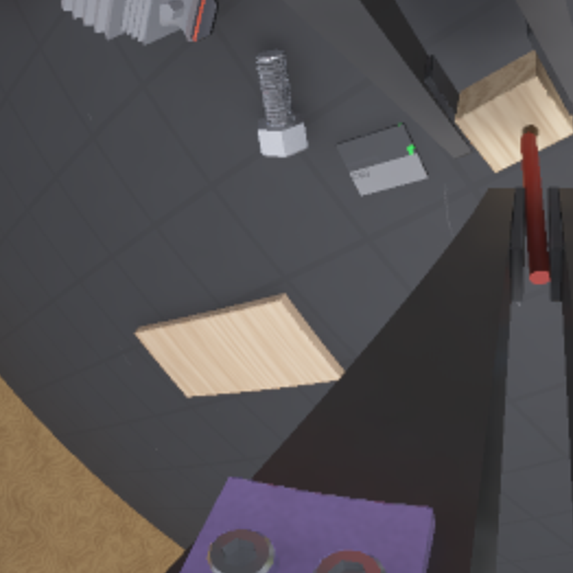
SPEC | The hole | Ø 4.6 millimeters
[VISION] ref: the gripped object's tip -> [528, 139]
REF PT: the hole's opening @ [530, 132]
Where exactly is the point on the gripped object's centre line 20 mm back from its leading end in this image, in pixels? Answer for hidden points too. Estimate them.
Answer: [532, 193]
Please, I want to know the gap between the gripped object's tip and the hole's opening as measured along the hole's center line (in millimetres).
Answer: 5
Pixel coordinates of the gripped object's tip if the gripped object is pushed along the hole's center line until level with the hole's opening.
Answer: [528, 129]
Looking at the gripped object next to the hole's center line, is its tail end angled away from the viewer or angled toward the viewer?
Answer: Away
